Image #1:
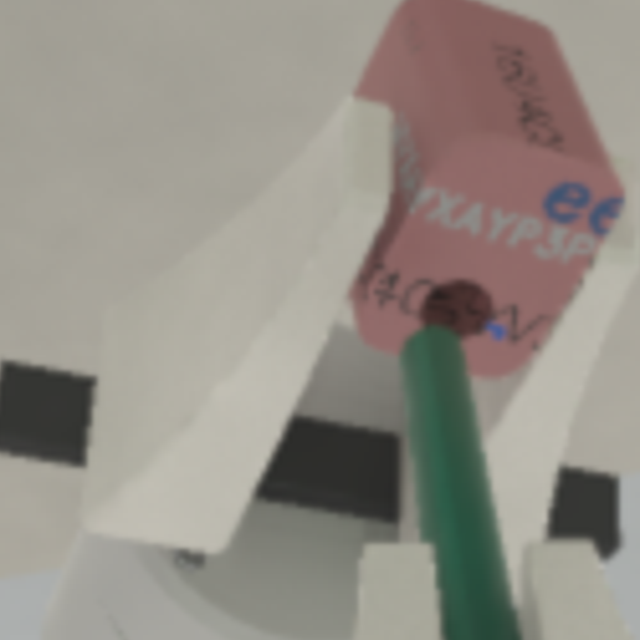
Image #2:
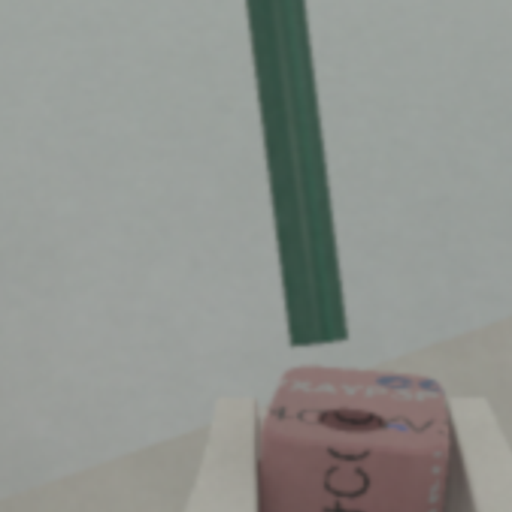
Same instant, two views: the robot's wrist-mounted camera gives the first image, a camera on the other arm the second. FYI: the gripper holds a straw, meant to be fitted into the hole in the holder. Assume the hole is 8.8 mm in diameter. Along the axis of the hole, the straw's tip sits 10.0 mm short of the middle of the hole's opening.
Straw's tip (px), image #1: (432, 356)
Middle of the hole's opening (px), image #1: (456, 310)
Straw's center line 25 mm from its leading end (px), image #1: (446, 448)
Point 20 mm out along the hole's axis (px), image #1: (486, 417)
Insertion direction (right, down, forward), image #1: [-0.10, -0.62, 0.77]
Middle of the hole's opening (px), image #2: (351, 420)
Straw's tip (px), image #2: (319, 343)
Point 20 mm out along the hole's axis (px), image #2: (362, 266)
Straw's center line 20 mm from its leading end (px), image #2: (299, 183)
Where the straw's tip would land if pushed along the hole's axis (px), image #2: (314, 418)
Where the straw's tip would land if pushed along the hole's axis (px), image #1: (418, 304)
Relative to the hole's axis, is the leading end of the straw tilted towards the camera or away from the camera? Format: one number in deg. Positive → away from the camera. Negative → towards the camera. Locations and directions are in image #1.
17
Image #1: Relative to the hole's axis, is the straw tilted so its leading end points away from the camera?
Yes
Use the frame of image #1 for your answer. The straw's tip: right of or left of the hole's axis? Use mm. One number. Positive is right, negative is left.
-4.0
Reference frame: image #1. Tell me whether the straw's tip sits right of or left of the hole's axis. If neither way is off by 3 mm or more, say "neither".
Left
